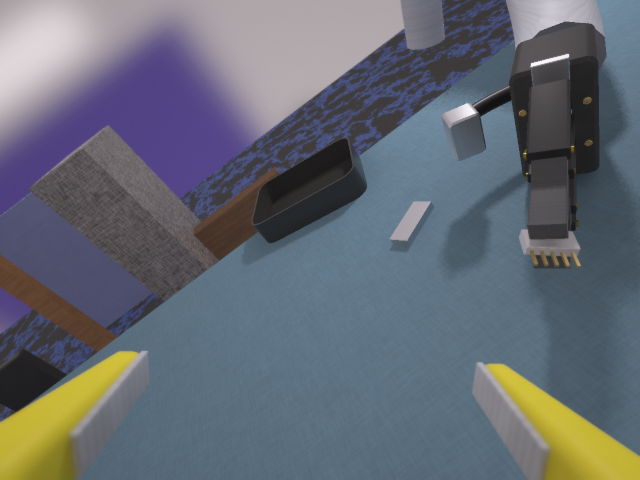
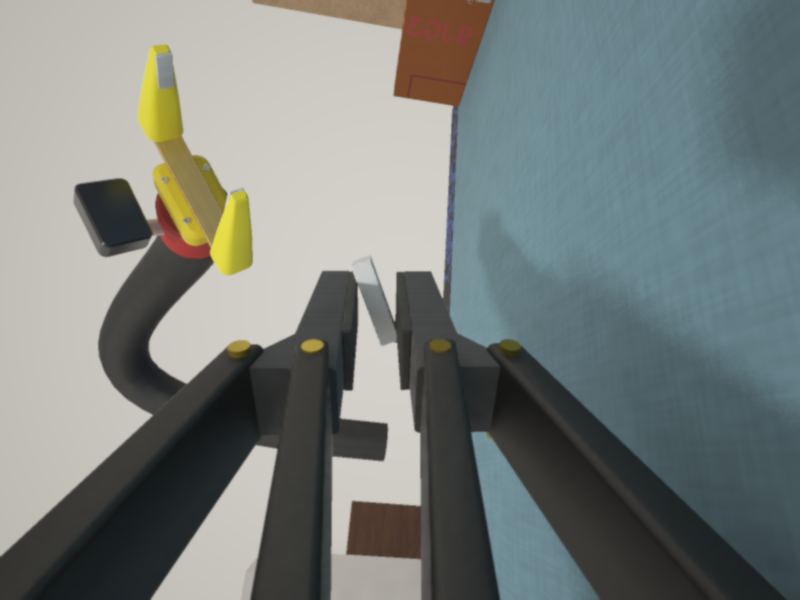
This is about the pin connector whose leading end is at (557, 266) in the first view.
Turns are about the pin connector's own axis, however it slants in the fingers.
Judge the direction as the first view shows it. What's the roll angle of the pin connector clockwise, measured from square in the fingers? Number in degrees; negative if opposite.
20
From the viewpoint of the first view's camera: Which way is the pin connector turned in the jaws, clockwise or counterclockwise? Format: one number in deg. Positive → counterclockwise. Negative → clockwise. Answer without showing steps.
-20
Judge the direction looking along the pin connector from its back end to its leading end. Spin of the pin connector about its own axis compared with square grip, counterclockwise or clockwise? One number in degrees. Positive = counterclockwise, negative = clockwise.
20
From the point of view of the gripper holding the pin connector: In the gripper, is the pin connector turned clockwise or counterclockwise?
counterclockwise
